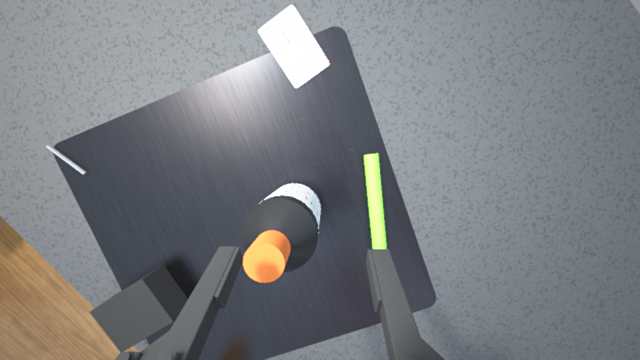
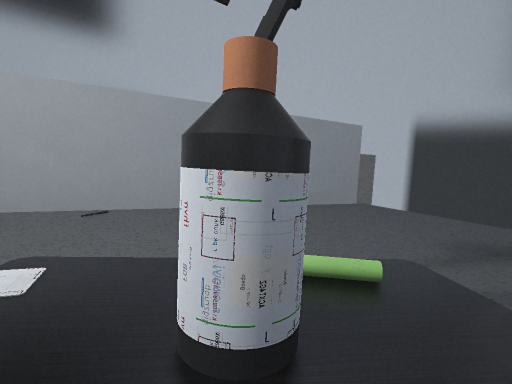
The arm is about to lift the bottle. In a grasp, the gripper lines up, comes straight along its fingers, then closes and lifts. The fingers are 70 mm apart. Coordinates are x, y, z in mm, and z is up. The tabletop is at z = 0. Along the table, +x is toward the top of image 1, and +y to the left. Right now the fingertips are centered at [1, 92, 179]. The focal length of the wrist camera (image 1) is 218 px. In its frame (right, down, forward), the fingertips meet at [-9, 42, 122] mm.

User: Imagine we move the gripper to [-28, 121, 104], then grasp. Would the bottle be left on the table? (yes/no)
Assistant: no

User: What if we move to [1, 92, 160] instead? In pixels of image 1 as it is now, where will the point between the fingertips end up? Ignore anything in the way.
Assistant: [306, 240]

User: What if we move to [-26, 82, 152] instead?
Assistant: [322, 274]

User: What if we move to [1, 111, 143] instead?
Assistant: [282, 231]

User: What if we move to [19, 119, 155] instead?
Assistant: [266, 211]

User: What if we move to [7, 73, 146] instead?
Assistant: [334, 225]

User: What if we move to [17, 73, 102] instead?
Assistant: [332, 198]

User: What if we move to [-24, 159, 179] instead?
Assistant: [189, 294]
